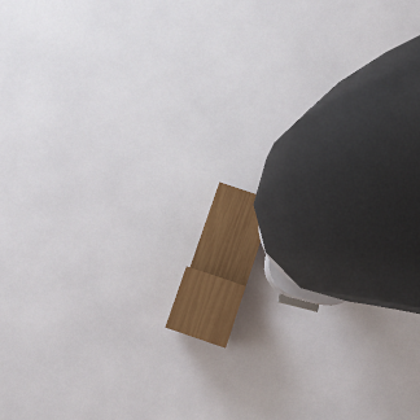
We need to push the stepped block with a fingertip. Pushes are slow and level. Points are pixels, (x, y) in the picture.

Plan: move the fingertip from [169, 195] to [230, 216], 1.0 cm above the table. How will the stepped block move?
It slides, and turns clockwise by about 20° (seen from above).
